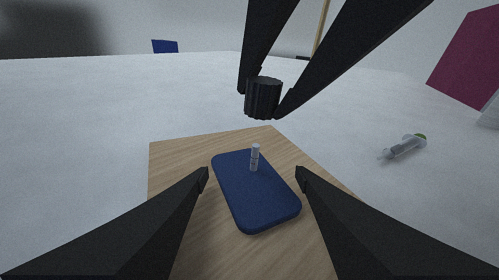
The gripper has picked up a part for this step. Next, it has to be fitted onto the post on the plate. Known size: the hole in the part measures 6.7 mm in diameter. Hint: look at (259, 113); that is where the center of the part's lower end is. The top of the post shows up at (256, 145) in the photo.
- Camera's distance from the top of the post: 13.4 cm
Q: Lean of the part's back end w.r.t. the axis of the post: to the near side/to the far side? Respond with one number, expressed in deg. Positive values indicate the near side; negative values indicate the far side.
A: 1
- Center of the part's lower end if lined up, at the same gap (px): (259, 113)
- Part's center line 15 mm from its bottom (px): (263, 92)
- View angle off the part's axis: 67°
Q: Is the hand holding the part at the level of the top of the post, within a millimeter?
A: No
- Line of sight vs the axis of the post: 57°
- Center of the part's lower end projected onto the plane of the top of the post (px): (256, 145)
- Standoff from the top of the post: 27.2 mm
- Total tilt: 2°
